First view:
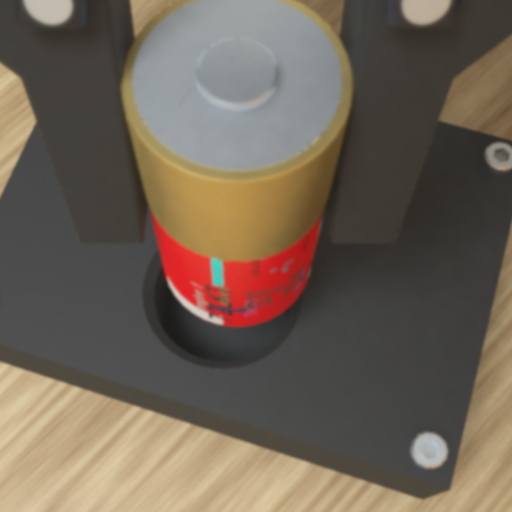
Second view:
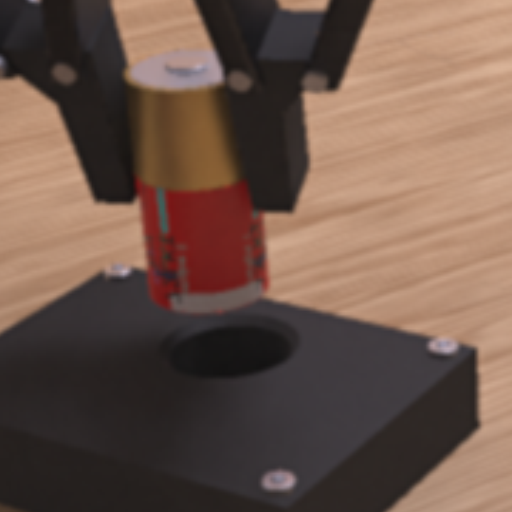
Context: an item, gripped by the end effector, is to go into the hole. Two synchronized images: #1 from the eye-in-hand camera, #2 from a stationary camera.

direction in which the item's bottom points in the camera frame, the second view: [0.03, 0.88, 0.48]
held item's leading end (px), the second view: [210, 288]
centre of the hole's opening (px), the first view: [222, 291]
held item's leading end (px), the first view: [237, 257]
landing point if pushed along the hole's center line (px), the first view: [237, 286]
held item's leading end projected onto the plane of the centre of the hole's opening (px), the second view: [216, 346]
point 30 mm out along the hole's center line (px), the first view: [219, 222]
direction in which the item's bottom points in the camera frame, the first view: [0.00, 0.31, 0.95]
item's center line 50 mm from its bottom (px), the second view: [187, 67]
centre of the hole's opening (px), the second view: [229, 345]

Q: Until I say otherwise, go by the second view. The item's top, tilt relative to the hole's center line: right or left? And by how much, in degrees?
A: 0 deg
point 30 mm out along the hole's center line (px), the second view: [217, 219]

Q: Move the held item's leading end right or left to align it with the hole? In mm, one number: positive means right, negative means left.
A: +3.0

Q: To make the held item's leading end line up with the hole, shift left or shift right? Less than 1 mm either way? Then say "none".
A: right
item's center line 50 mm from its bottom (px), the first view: [237, 77]
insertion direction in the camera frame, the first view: [0.00, 0.31, 0.95]

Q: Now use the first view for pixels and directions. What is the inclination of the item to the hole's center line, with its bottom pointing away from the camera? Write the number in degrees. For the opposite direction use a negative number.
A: 0

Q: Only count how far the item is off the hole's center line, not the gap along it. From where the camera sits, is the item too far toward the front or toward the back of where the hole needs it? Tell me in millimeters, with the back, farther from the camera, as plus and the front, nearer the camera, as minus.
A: +0.9 mm

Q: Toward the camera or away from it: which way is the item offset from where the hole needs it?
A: Away
